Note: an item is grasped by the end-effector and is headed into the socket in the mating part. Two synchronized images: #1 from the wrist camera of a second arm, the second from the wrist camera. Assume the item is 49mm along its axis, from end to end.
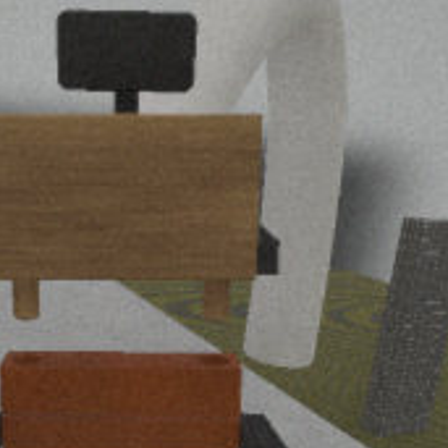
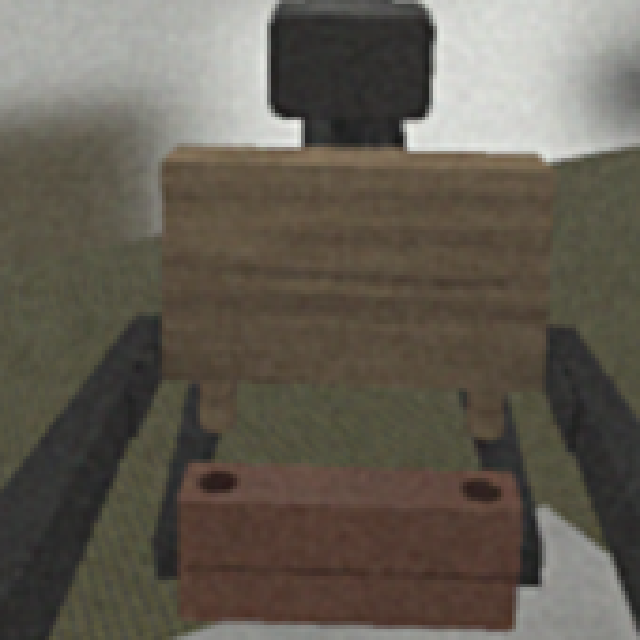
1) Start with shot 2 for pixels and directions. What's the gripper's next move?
It's lined up and straight, so push it straight in.
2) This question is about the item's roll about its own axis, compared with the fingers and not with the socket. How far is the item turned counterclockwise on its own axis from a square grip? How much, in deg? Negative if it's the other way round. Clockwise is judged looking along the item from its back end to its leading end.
0
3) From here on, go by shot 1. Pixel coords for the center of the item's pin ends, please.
[120, 317]
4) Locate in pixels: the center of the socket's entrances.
[120, 359]
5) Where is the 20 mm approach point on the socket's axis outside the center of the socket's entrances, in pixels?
[120, 281]
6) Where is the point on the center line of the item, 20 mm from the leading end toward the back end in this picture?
[120, 237]
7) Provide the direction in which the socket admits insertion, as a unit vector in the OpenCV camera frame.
[0.00, 0.98, 0.20]
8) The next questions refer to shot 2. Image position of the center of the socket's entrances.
[349, 485]
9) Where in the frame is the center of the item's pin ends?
[351, 428]
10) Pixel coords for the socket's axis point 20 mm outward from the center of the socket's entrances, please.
[352, 379]
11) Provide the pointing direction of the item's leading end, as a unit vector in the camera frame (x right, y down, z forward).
[-0.02, 0.99, 0.16]
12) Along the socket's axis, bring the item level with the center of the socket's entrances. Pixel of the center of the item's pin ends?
[349, 485]
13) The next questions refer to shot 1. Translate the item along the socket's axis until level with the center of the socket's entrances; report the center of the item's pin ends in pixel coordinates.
[120, 359]
